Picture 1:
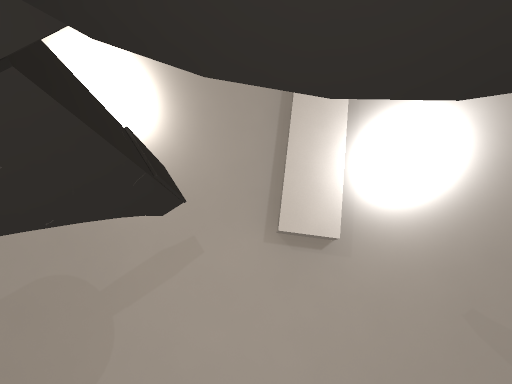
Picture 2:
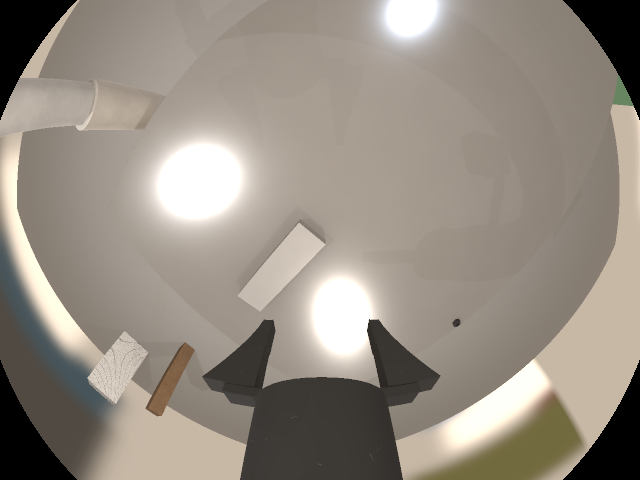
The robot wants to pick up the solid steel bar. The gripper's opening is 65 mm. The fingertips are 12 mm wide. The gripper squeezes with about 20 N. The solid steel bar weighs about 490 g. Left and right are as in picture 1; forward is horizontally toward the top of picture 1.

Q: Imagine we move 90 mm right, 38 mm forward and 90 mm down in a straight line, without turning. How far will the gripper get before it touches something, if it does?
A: All the way
